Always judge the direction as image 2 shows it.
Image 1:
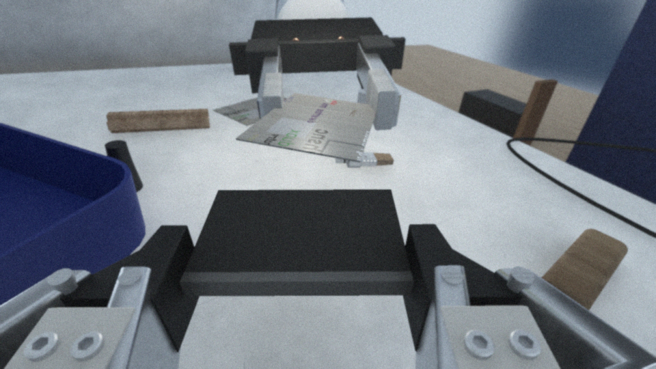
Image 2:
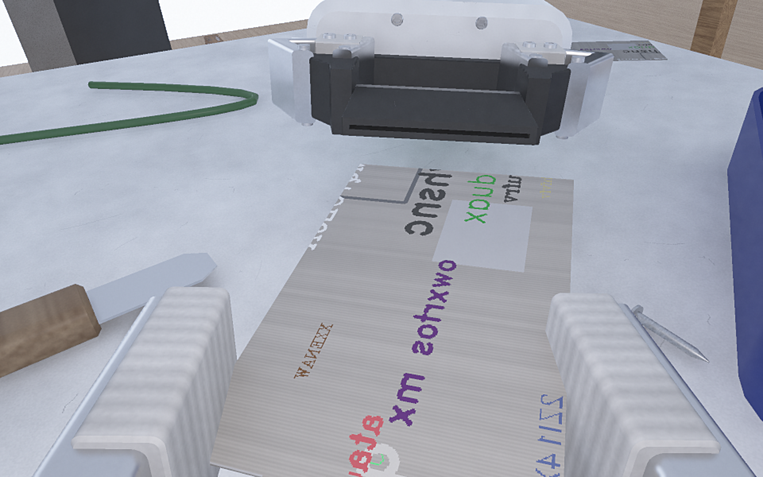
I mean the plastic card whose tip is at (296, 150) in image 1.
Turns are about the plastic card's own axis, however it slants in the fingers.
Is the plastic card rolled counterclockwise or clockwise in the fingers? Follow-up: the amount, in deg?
7° counterclockwise
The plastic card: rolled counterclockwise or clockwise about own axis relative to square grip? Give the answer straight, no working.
counterclockwise
